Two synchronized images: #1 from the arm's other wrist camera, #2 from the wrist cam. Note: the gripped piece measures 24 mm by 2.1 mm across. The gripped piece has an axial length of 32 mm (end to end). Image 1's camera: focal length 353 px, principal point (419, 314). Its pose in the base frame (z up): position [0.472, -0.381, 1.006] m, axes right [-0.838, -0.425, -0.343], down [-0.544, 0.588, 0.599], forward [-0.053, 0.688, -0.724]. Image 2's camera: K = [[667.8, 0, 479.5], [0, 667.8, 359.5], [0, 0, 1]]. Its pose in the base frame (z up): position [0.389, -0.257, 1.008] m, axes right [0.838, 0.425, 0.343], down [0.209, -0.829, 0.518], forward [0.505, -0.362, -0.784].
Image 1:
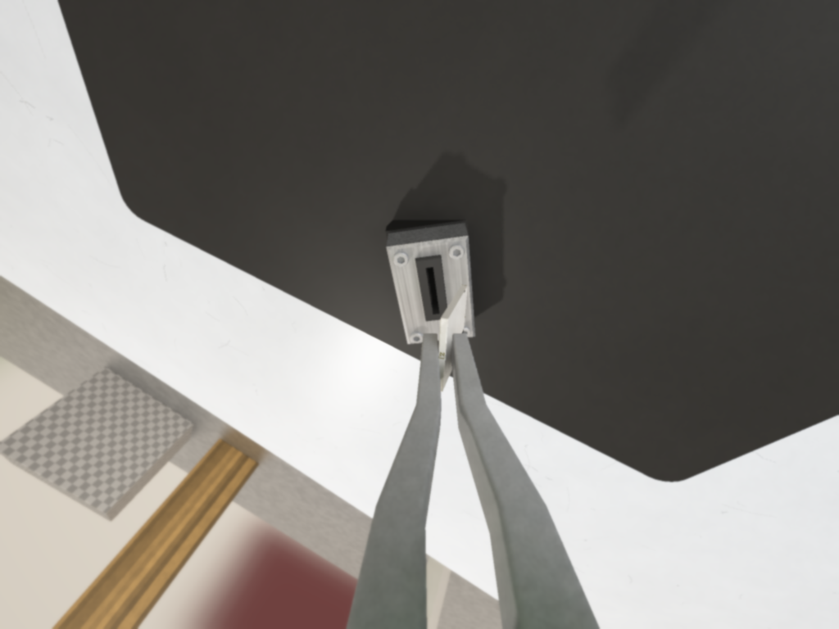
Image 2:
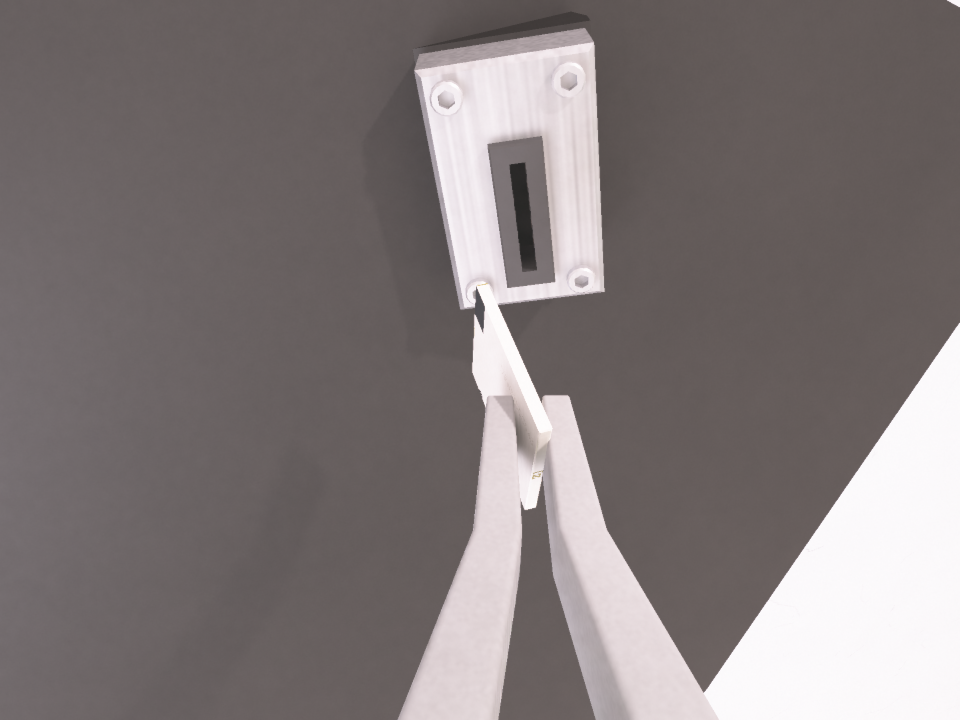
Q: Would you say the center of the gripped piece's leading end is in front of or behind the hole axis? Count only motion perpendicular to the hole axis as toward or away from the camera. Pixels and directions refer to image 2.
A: Behind

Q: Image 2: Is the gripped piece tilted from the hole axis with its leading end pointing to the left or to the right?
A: Left

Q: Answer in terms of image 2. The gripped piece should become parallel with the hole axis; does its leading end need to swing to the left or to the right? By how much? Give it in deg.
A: Right, 15.9°

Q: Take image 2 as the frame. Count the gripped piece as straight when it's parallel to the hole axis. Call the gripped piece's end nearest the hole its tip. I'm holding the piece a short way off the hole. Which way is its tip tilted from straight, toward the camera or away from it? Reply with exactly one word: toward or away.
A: toward

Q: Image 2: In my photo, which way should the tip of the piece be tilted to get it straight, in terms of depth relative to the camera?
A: Away from the camera

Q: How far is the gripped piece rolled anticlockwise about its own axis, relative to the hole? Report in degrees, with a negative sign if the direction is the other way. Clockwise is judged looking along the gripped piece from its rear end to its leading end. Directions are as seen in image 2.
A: -8.3

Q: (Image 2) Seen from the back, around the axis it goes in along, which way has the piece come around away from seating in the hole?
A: Clockwise
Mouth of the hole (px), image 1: (433, 291)
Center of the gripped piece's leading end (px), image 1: (462, 315)
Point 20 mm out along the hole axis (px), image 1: (434, 318)
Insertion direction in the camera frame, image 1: [0.00, -0.60, 0.80]
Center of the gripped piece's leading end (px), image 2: (479, 329)
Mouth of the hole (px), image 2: (523, 220)
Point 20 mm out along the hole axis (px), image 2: (529, 264)
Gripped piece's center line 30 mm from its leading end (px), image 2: (533, 462)
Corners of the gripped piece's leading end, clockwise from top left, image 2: (475, 284), (487, 282), (482, 369), (472, 371)
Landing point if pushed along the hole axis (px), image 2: (479, 255)
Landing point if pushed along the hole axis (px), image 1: (455, 275)

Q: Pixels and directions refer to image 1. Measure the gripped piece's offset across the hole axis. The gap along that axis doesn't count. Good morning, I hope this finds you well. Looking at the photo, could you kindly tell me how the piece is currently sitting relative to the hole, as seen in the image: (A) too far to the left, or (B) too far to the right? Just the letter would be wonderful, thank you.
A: B
